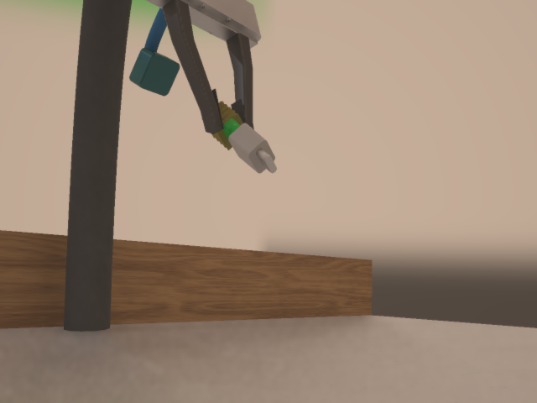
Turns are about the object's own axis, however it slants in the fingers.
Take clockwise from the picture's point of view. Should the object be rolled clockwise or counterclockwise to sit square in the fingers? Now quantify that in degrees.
27 deg counterclockwise
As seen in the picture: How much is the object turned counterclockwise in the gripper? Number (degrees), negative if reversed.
-27
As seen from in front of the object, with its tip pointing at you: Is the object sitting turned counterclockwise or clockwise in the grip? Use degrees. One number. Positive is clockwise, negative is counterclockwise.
27
